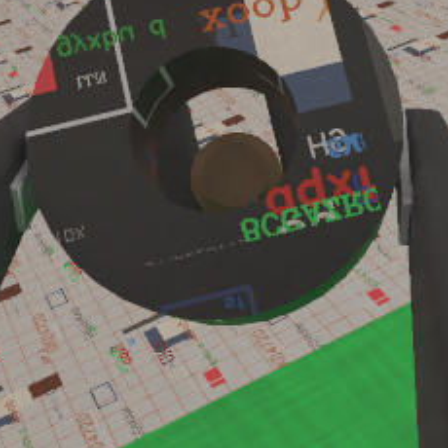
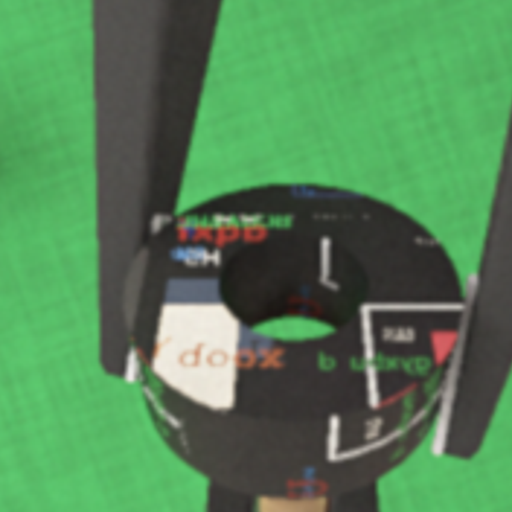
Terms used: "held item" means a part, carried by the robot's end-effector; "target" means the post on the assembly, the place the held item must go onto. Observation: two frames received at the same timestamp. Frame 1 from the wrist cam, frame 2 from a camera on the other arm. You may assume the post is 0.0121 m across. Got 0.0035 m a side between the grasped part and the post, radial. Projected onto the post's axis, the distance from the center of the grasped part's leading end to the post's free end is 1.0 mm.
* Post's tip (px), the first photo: [234, 174]
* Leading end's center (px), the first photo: [230, 158]
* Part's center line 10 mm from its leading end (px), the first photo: [221, 141]
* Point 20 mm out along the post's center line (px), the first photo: [216, 139]
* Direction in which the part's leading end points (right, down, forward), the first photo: [0.02, 0.22, 0.98]
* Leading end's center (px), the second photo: [293, 367]
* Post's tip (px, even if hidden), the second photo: [292, 361]
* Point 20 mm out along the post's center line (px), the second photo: [292, 258]
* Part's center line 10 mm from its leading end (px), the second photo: [293, 318]
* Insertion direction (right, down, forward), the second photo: [0.00, 0.70, 0.71]
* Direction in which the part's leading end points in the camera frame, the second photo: [0.00, 0.70, 0.71]
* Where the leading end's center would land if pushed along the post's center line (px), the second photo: [293, 371]
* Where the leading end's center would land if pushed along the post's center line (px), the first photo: [230, 160]

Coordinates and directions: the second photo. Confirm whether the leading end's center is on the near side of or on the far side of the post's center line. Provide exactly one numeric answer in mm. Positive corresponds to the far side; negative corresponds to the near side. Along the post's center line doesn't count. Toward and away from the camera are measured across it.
-2

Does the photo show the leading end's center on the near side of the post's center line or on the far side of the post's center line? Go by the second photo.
Near side

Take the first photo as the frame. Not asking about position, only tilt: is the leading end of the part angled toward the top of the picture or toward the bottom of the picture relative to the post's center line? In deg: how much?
0.0°

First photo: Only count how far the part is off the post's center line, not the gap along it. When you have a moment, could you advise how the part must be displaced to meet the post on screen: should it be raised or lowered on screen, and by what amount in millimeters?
Lowered, 2 mm

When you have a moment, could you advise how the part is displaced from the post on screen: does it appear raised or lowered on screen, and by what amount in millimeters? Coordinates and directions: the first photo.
Raised, 2 mm
